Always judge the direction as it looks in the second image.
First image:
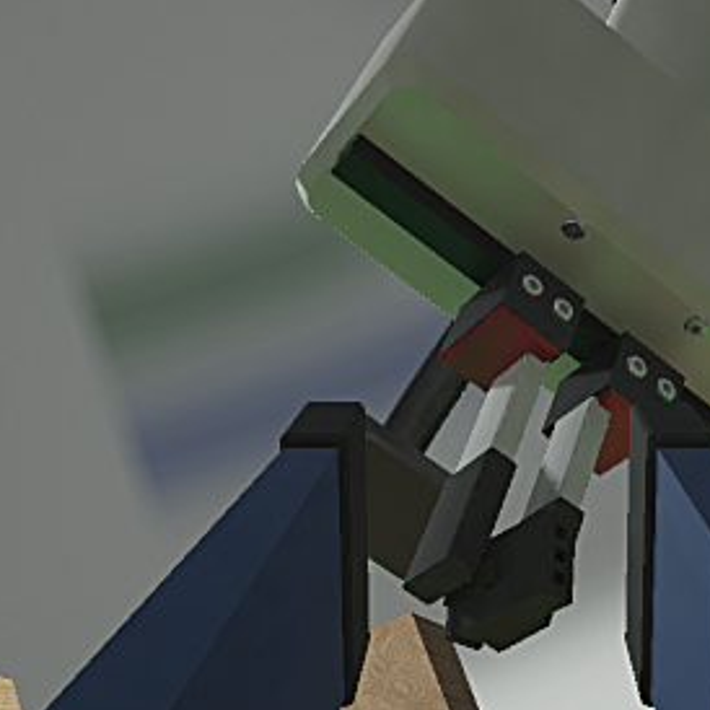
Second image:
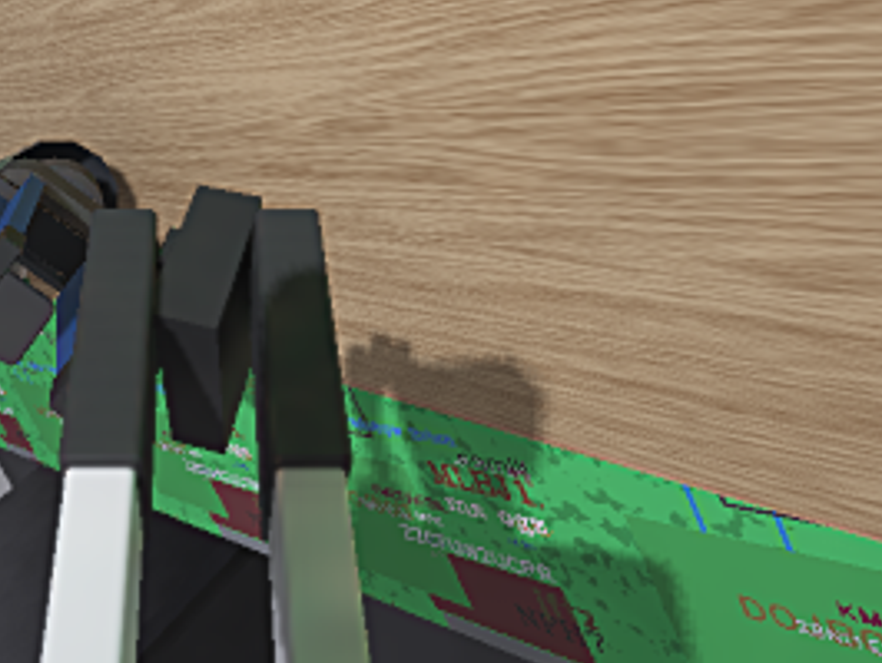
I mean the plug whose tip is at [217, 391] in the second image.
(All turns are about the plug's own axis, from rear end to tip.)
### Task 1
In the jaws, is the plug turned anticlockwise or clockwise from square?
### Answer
clockwise
